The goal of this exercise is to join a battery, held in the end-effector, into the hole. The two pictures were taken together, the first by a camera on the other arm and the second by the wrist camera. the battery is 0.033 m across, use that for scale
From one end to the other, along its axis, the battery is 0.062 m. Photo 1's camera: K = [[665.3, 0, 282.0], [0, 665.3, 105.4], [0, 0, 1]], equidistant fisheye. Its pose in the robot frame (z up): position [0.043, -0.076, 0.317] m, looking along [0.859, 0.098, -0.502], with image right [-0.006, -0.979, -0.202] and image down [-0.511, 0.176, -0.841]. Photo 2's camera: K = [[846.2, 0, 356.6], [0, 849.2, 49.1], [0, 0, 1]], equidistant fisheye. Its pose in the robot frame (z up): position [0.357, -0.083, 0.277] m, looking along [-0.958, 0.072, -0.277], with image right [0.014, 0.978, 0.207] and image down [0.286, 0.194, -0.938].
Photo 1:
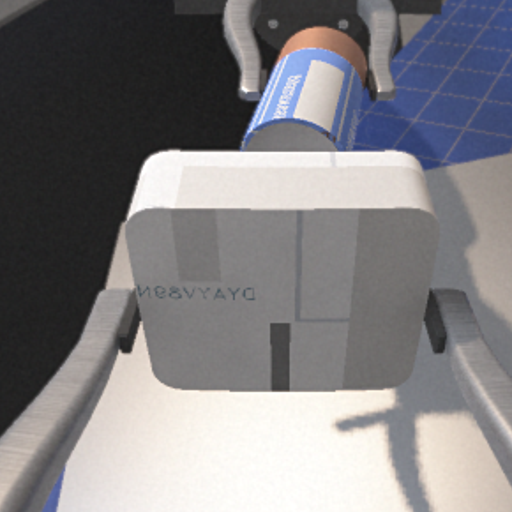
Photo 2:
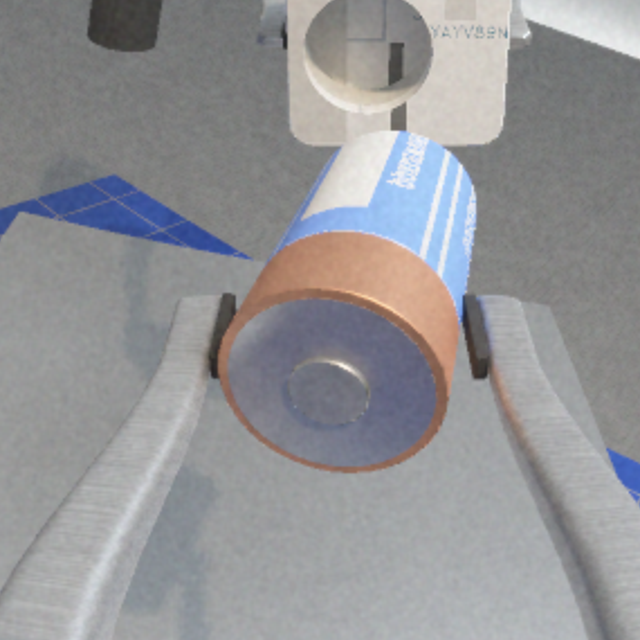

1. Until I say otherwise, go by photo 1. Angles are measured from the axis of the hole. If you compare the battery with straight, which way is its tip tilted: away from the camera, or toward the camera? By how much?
Away from the camera, 3 degrees
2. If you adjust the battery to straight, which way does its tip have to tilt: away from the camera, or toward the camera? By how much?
Toward the camera, 3 degrees
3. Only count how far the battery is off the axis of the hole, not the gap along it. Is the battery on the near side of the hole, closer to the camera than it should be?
No
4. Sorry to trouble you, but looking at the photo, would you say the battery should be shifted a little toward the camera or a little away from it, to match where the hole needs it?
toward
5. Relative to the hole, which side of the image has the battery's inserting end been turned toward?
Left
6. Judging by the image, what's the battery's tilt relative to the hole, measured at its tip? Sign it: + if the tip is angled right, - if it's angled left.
-11°
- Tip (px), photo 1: (293, 164)
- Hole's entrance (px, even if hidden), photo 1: (318, 252)
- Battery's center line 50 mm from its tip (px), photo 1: (318, 81)
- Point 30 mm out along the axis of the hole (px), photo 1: (312, 174)
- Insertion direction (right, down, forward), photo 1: [0.00, 0.49, -0.87]
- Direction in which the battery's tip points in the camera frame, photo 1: [-0.20, 0.53, -0.83]
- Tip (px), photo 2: (395, 206)
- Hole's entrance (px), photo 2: (368, 53)
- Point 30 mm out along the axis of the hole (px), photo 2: (370, 95)
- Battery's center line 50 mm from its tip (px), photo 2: (345, 345)
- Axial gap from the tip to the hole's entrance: 55 mm
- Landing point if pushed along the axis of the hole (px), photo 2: (384, 104)
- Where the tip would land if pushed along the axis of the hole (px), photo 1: (296, 297)
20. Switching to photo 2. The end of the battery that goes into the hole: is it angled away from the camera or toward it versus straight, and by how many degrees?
Away from the camera, 5°
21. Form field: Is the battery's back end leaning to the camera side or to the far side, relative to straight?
The back end leans 5° to the camera side.
